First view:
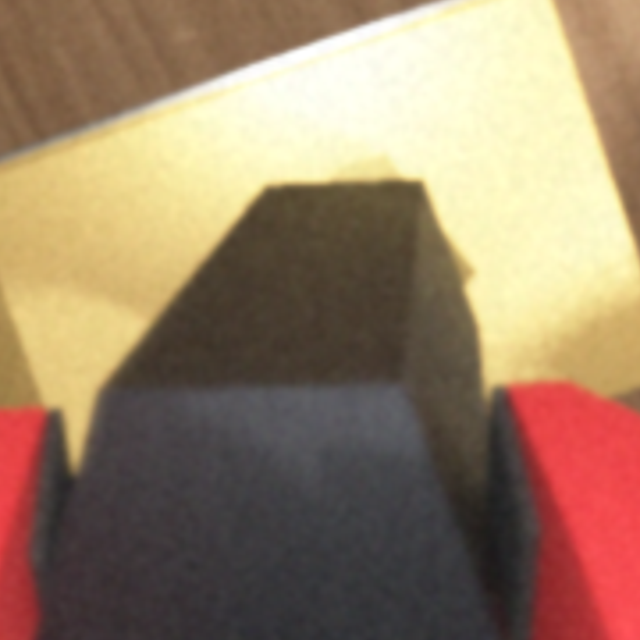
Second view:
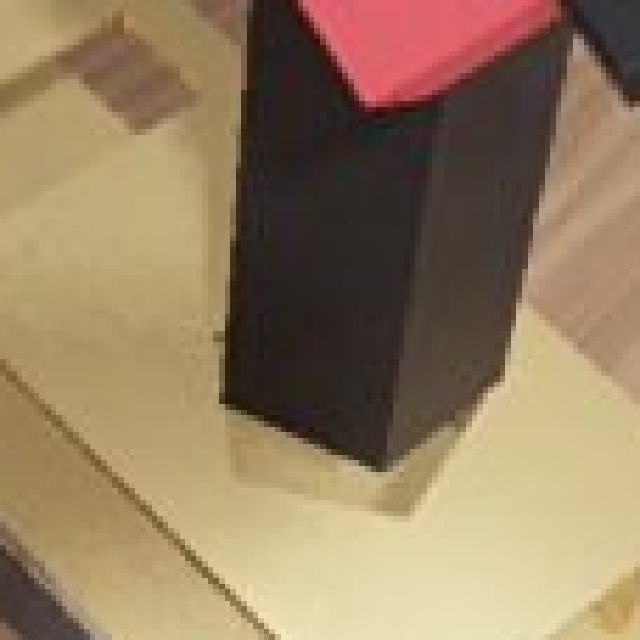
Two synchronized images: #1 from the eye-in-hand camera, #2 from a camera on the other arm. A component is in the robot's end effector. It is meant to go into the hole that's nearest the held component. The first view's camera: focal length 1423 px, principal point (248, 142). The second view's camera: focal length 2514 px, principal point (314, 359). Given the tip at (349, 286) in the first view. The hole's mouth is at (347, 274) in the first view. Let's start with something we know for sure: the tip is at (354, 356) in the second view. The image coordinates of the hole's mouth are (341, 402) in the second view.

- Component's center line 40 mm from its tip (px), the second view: (383, 139)
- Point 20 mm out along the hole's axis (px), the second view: (366, 313)
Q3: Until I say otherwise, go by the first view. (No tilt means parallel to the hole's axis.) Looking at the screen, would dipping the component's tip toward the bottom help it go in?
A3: Yes
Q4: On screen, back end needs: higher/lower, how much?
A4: Higher, 2°
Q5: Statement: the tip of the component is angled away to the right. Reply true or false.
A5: true
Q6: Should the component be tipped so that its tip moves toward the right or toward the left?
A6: Its tip should move toward the left.
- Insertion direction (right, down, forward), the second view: [-0.15, 0.59, 0.79]
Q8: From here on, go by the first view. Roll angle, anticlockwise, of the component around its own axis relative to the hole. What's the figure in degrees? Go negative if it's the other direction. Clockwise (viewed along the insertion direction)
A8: -16
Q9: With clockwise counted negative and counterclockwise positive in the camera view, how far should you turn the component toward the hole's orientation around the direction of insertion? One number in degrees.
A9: +16°
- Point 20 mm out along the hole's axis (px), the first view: (351, 299)
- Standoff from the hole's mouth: 10.5 mm
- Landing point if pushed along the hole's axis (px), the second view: (341, 402)
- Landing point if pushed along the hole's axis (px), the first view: (347, 274)
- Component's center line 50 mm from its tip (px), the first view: (320, 384)
